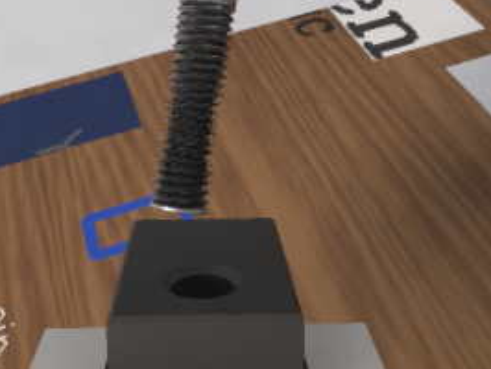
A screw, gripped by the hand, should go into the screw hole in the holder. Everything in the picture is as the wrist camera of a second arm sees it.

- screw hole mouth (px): (202, 279)
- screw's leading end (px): (178, 209)
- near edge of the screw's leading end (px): (179, 213)
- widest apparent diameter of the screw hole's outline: 64 px
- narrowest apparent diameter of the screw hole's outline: 28 px
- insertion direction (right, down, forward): [0.01, 0.99, 0.16]
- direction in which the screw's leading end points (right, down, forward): [-0.14, 0.99, -0.07]
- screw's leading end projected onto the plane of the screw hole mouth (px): (180, 300)
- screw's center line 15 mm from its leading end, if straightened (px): (176, 97)
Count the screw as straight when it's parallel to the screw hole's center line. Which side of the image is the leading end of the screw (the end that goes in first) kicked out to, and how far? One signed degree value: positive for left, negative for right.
9°
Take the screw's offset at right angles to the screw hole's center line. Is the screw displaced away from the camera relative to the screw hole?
No
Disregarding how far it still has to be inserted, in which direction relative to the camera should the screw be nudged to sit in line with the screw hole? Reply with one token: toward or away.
away
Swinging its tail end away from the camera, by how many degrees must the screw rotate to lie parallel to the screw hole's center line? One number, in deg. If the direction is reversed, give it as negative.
-13
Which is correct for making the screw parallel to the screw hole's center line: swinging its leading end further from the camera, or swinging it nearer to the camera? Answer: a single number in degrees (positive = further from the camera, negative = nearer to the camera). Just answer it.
13
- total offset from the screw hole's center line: 6.8 mm
